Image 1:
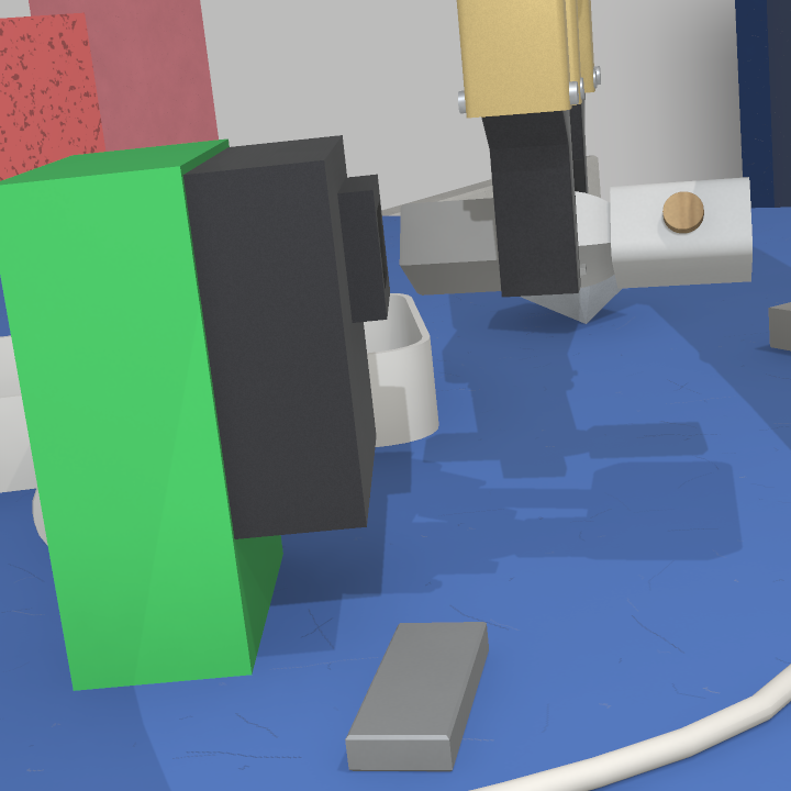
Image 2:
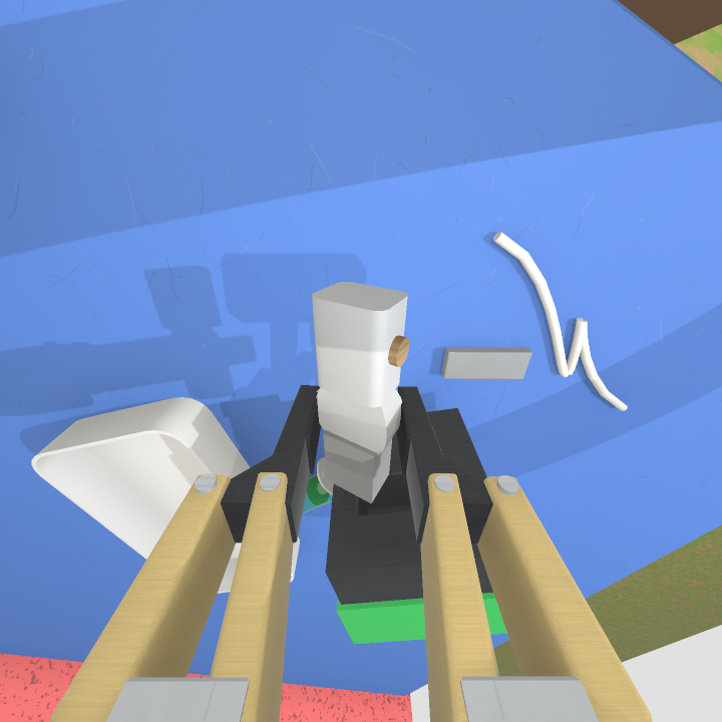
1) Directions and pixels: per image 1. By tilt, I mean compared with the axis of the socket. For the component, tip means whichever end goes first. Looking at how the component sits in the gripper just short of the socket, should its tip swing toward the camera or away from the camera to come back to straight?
Its tip should swing 10° toward the camera.

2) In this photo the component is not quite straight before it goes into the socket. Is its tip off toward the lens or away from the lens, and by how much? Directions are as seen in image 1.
Away from the lens, 10°

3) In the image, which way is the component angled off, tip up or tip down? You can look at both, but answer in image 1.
Tip up

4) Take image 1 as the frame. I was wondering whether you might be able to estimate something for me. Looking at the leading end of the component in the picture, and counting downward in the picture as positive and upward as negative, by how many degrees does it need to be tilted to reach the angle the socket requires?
+2°

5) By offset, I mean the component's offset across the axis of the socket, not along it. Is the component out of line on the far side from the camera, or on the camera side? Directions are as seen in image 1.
On the far side from the camera, 10.6 mm.

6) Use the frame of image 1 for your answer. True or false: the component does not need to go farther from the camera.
True

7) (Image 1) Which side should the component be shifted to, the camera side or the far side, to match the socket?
The camera side, 10.6 mm.

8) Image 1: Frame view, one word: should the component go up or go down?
up

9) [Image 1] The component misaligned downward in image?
Yes
